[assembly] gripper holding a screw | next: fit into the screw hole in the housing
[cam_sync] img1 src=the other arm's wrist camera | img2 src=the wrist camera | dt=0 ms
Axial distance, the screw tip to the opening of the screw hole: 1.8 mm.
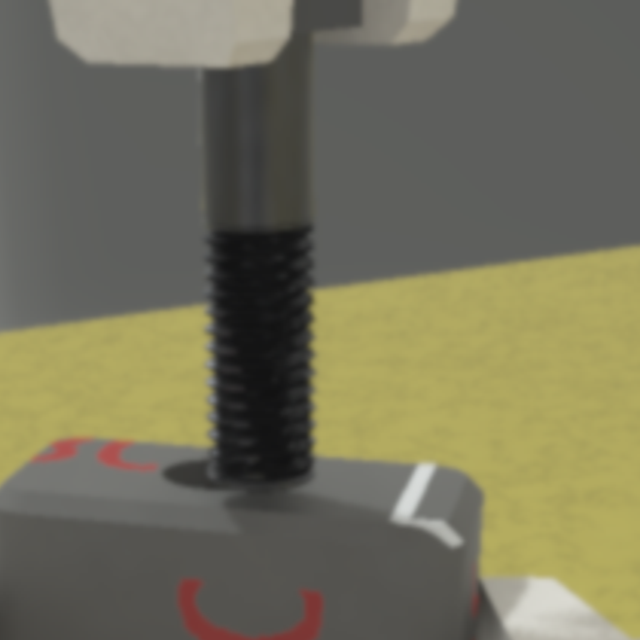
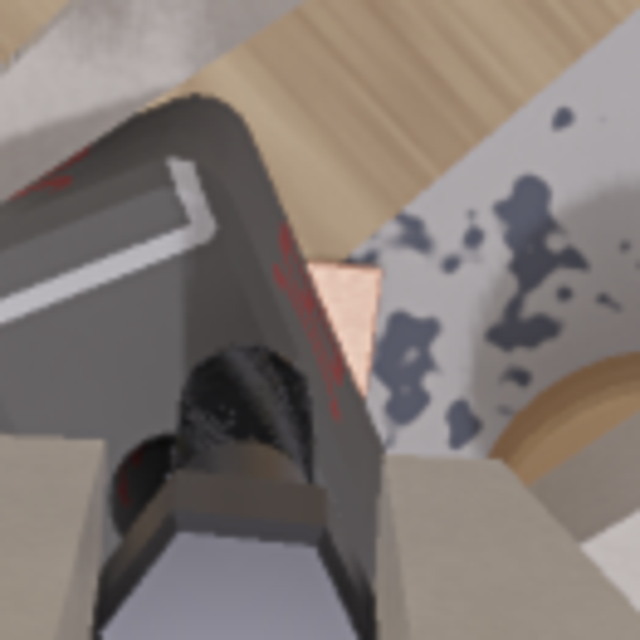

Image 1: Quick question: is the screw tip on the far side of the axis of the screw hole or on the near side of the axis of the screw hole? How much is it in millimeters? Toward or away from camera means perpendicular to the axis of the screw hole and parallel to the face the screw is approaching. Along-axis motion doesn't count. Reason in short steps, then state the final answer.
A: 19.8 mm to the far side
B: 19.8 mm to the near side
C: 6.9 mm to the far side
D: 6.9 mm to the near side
Image 1: tip at [262, 477], screw hole at [219, 474]
Image 2: tip at [245, 405], screw hole at [181, 501]
Let g be the gap along the axis, d the offset away from image 1's camera, and s the offset to the right in image 1
s ≈ 3.1 mm
In image 1 it looks -0.1 mm out along the axis: 0.96 g + 0.27 d = -0.1
In image 2 it looks 2.4 mm across the axis (right is positive): -0.68 d - 0.73 s = 2.4
Solving: g = 1.8 mm, d = -6.9 mm
Answer: D
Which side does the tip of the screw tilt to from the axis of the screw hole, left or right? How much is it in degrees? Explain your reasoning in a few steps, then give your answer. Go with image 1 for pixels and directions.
Tip at [262, 477]
20 mm back along its center line: [258, 198]
If it were straight, that would be at [270, 197]
The difference has a component of 12.2 px left
At about 14.56 px/mm, that's 12.2 / 14.56 = 0.8 mm
Its back end leans asin(0.8 / 20) = 2° that way, so its tip points right
Answer: right, 2°
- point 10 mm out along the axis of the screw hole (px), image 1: [222, 344]
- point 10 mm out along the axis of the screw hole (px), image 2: [169, 555]
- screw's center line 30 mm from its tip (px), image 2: [237, 588]
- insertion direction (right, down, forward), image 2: [0.08, -0.22, 0.97]
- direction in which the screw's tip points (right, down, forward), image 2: [0.04, -0.25, 0.97]
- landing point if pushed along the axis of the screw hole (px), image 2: [247, 397]
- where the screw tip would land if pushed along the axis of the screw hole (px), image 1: [261, 501]
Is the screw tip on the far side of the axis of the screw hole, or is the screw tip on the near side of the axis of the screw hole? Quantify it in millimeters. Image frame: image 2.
near side, 7.1 mm
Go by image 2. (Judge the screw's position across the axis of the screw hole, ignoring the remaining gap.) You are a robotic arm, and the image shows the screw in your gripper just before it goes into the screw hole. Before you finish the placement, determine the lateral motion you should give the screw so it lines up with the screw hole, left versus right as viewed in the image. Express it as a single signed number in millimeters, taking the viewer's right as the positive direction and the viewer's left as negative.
-2.6 mm
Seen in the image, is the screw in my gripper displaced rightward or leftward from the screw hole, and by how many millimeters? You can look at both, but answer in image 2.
Rightward, 2.6 mm
